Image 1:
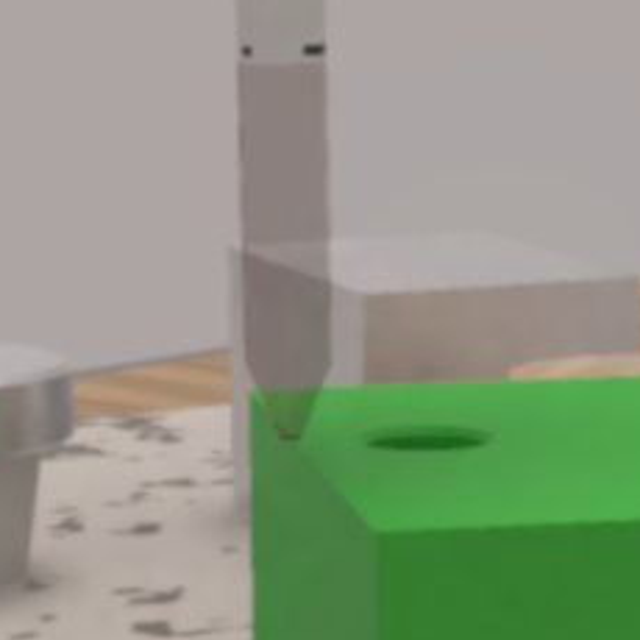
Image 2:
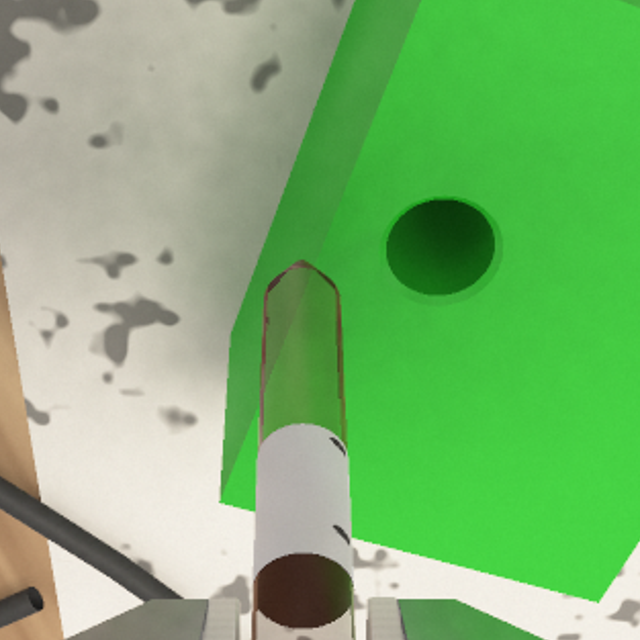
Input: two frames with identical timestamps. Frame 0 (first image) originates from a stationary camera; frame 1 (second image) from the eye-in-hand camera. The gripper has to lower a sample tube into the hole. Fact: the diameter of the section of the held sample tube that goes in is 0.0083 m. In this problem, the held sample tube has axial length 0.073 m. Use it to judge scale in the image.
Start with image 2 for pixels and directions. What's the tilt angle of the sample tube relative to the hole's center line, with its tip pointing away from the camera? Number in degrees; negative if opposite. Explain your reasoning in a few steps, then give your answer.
If it were straight, the sample tube would be seen about 30° from end-on
It's seen about 29° from end-on
Its tail end leans 30 - 29 = 1° nearer to the camera, so its tip points further from the camera
So: 1
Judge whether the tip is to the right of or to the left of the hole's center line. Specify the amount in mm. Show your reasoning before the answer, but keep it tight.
Tip at (301, 268), hole at (441, 252)
Gap along the axis ≈ 1.6 mm
Pushed straight in, it lands at (301, 260)
Its miss has a component of 139.3 px to the left
Scale that way ≈ 8.96 px/mm
Offset = 139.3 / 8.96 = 15.5 mm
So: left, 15.5 mm
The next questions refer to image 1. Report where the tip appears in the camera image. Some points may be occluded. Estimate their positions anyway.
(290, 438)
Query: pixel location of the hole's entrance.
(425, 438)
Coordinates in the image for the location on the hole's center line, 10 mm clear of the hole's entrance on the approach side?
(424, 336)
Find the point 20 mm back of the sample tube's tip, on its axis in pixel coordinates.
(285, 229)
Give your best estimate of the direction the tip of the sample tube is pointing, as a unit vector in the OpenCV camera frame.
[0.01, 0.99, 0.13]
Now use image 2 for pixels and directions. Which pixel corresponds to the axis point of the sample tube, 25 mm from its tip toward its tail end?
(302, 394)
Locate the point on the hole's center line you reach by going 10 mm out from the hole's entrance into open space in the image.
(448, 299)
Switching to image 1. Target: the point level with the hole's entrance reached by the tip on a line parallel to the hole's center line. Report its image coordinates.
(290, 455)
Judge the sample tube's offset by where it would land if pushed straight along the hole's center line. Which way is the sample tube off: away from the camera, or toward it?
toward
